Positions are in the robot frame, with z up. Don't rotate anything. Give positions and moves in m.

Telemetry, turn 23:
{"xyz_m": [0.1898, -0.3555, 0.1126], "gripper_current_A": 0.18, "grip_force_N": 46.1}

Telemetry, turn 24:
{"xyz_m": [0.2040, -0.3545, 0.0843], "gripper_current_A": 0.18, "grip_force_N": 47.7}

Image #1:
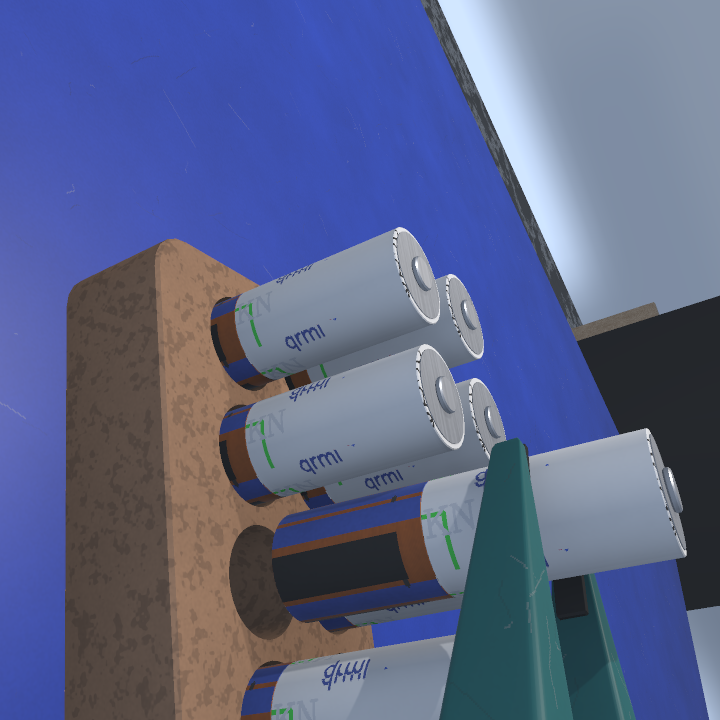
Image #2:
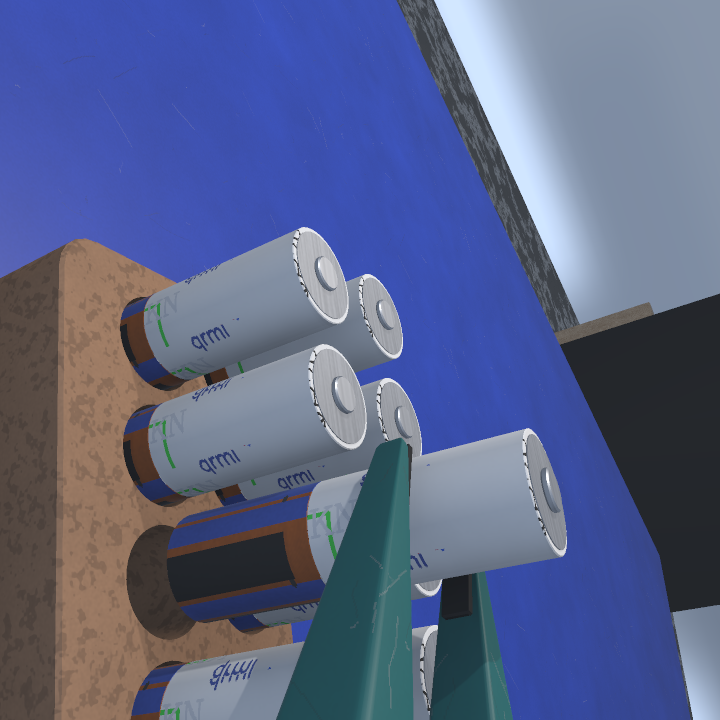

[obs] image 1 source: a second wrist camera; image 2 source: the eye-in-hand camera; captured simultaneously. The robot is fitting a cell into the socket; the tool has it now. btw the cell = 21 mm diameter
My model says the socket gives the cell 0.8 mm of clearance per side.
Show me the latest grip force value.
47.7 N
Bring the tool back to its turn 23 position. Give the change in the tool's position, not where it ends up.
[-0.0142, -0.0010, 0.0283]
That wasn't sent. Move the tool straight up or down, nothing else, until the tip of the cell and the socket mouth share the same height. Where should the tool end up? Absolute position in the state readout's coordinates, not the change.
[0.2040, -0.3545, 0.0753]
